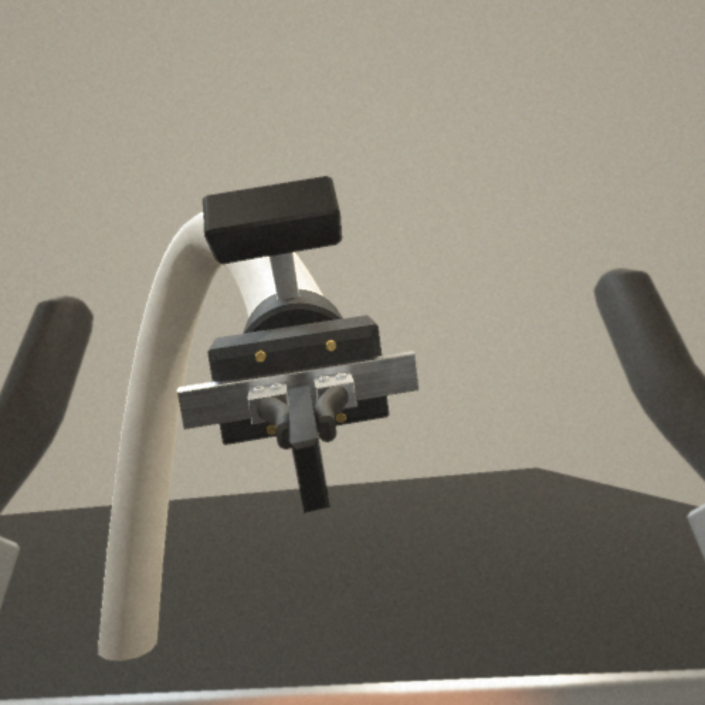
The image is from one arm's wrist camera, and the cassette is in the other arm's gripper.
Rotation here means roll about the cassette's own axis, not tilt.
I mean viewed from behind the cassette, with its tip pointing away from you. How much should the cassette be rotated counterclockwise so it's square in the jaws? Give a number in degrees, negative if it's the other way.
2
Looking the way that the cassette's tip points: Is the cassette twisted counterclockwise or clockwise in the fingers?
clockwise
